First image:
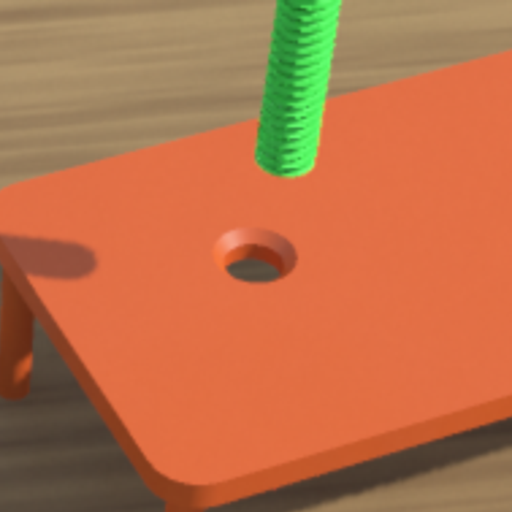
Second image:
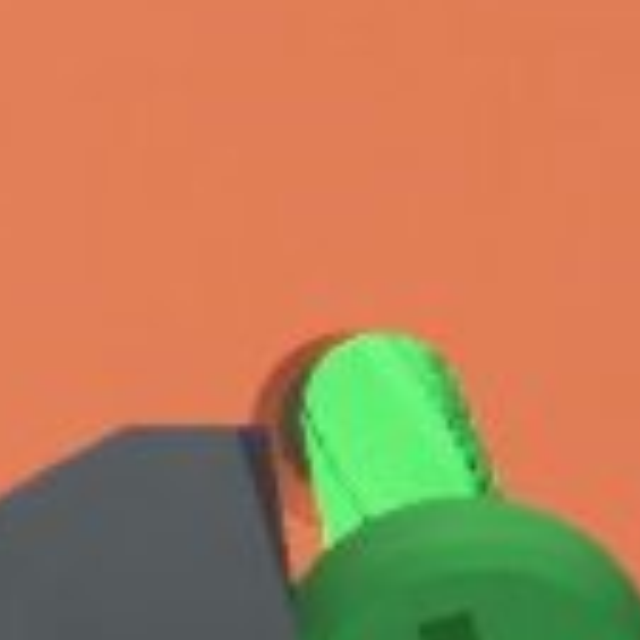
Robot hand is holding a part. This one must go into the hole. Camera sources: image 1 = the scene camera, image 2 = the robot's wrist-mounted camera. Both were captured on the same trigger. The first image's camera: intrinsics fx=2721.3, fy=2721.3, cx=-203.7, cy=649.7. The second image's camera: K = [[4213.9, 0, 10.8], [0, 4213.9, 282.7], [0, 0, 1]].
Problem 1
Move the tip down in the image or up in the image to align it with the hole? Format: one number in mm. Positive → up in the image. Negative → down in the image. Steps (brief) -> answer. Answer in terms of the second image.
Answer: Tip at [382, 409], hole at [355, 433]
Gap along the axis ≈ 21.4 mm
Pushed straight in, it lands at [358, 324]
Its miss has a component of 108.9 px up in the image
Scale that way ≈ 18.12 px/mm
Offset = 108.9 / 18.12 = 6.0 mm
Answer: -6.0
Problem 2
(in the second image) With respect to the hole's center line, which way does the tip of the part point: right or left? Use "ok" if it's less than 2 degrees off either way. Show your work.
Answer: Tip at [382, 409]
30 mm back along its center line: [426, 563]
If it were straight, that would be at [426, 561]
The difference has a component of 0.9 px right
At about 23.92 px/mm, that's 0.9 / 23.92 = 0.0 mm
Its rear end leans asin(0.0 / 30) = 0° that way
Answer: ok
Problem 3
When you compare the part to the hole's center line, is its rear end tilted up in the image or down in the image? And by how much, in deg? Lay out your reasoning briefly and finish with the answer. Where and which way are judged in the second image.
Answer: Tip at [382, 409]
30 mm back along its center line: [426, 563]
If it were straight, that would be at [426, 561]
The difference has a component of 1.4 px down in the image
At about 23.17 px/mm, that's 1.4 / 23.17 = 0.1 mm
Its rear end leans asin(0.1 / 30) = 0° that way
Answer: 0 degrees
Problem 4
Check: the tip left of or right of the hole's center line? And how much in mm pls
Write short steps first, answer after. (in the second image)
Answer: Tip at [382, 409], hole at [355, 433]
Gap along the axis ≈ 21.4 mm
Pushed straight in, it lands at [358, 324]
Its miss has a component of 1.5 px right
Scale that way ≈ 18.55 px/mm
Offset = 1.5 / 18.55 = 0.1 mm
Answer: Right, 0.1 mm
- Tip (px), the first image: [284, 159]
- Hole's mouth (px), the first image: [255, 255]
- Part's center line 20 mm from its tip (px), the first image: [303, 32]
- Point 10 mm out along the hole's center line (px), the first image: [263, 198]
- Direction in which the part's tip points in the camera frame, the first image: [0.02, 0.65, 0.76]
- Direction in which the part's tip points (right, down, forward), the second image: [0.02, -0.19, 0.98]
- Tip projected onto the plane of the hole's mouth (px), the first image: [265, 284]
